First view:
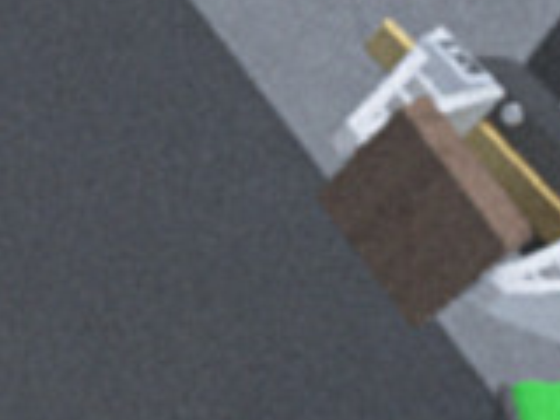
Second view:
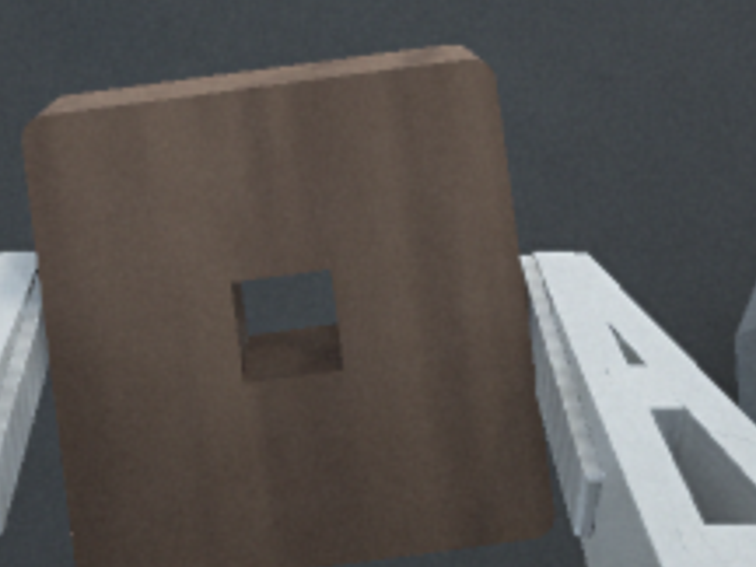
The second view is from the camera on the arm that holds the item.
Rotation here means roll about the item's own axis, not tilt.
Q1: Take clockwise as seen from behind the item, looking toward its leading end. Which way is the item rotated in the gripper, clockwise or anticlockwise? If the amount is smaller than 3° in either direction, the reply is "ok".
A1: Anticlockwise

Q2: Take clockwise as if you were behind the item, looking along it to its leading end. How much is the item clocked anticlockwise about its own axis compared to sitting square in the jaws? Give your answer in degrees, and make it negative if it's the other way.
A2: +8
